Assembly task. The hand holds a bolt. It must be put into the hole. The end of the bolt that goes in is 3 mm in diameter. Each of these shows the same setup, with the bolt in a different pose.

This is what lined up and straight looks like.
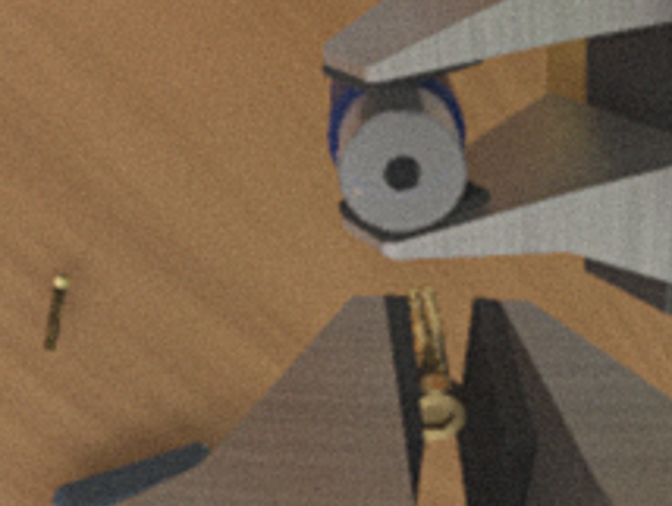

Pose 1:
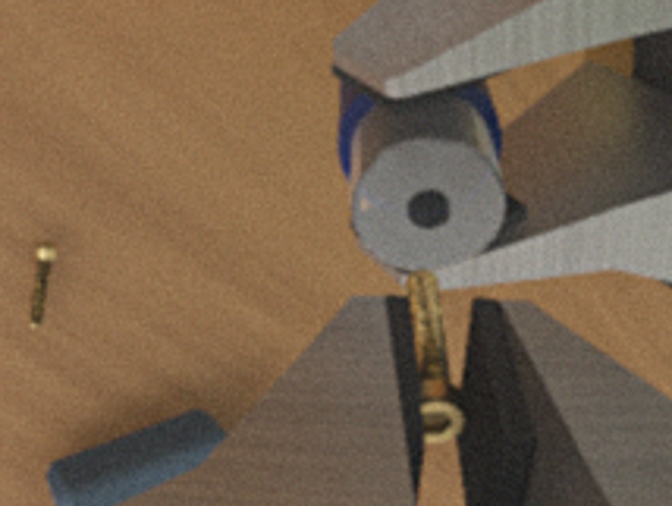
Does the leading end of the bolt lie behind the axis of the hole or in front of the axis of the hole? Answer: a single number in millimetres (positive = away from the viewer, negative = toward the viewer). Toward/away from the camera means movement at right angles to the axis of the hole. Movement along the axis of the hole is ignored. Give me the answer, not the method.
0
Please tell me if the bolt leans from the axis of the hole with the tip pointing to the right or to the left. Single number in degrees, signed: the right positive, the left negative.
0

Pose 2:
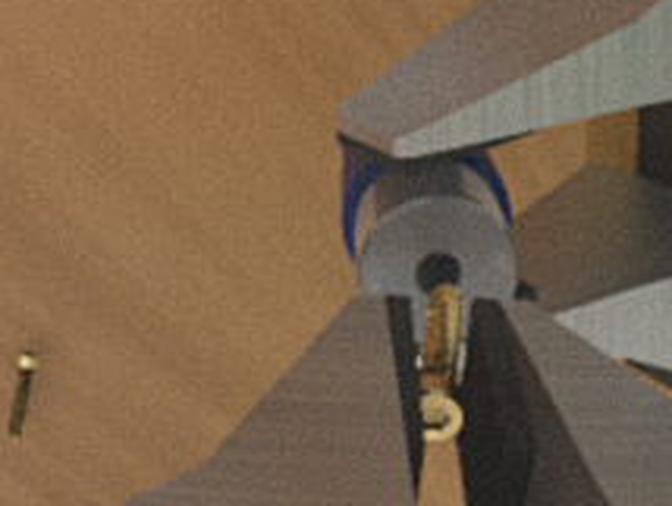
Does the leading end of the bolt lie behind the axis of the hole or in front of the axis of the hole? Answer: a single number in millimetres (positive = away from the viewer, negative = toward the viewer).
0
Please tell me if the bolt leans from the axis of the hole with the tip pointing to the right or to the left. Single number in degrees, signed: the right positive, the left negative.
9

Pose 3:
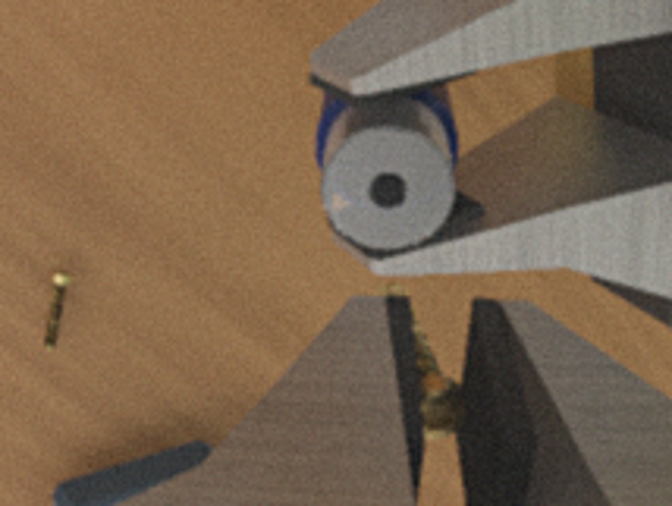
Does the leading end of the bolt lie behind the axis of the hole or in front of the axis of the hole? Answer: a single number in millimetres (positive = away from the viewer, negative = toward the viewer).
-1
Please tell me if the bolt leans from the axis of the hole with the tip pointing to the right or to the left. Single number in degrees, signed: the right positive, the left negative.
-12
